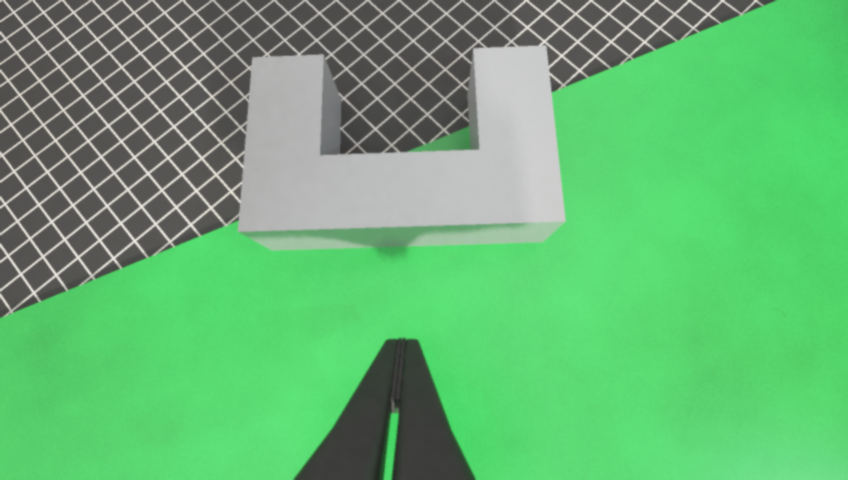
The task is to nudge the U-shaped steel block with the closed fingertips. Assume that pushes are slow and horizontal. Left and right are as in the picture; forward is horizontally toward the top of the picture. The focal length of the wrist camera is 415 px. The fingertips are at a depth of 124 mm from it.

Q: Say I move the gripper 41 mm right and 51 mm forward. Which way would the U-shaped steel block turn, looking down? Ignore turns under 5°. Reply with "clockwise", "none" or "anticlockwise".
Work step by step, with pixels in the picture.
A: The push goes from (402, 343) to (529, 180).
In the picture, it goes mostly up.
The center of mass is at (402, 167). Projected to the push's height, it's at (400, 157).
The push's line passes right of the center of mass.
Pushing up, right of the center of mass, turns it counterclockwise.
Answer: anticlockwise

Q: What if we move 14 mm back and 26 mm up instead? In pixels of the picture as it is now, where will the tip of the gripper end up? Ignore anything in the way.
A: (392, 407)

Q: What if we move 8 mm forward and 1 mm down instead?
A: (402, 316)

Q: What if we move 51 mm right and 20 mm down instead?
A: (555, 343)
